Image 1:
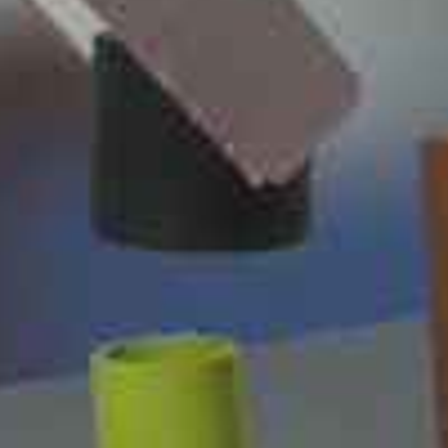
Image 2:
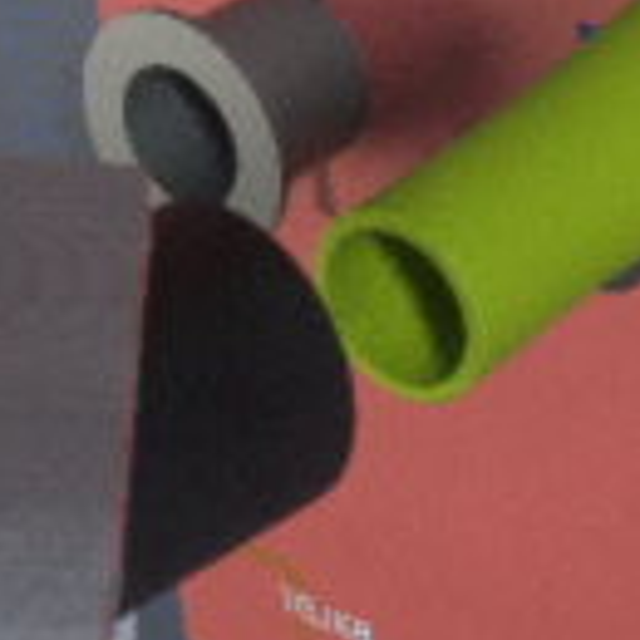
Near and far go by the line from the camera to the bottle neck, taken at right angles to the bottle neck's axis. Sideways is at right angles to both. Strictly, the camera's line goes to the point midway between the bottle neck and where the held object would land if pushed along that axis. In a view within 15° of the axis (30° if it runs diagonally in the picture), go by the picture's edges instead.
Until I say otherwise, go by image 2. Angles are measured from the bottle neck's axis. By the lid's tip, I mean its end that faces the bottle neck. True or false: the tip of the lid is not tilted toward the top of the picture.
True
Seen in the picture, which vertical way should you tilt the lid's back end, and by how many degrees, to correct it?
Down, 6°
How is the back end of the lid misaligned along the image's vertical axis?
Tilted up
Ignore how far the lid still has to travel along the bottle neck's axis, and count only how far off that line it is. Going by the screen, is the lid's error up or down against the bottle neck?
The error is up on the screen.
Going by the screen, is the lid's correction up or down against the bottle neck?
The correction is down on the screen.
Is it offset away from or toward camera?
Away
